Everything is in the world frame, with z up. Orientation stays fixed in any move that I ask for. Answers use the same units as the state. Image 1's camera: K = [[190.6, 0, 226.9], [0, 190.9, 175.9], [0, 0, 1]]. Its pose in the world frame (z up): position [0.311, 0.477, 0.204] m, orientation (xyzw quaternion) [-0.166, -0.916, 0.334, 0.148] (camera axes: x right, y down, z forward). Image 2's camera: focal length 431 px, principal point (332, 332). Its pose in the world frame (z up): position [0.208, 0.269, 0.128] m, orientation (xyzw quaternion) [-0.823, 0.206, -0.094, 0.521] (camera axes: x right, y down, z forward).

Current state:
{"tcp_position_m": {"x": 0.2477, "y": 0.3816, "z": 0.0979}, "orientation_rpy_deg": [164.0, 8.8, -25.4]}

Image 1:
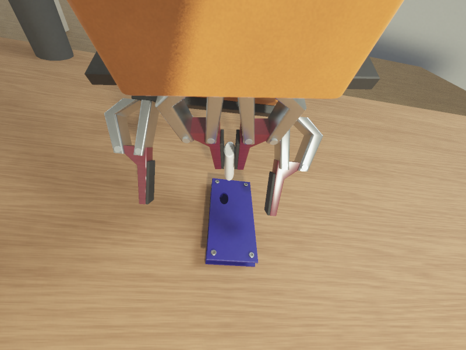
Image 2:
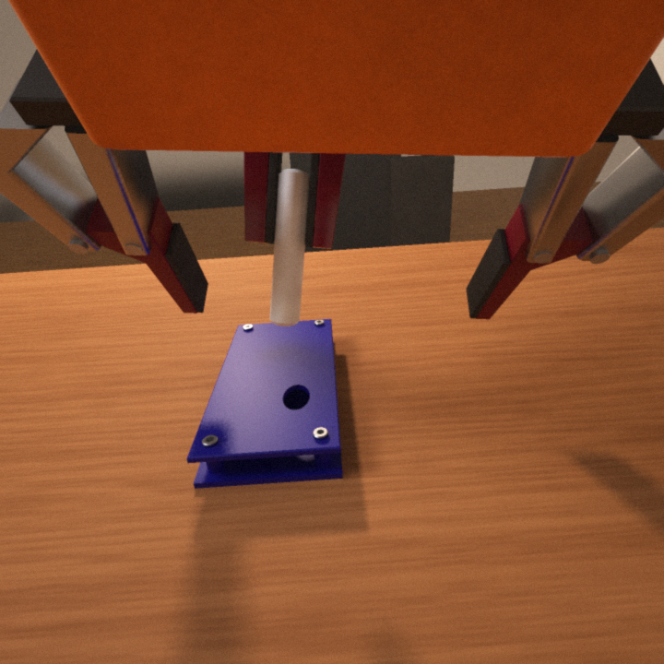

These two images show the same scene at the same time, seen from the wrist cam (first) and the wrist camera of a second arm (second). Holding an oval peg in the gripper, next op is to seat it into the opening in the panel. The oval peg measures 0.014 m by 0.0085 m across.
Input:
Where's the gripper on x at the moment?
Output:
0.2477
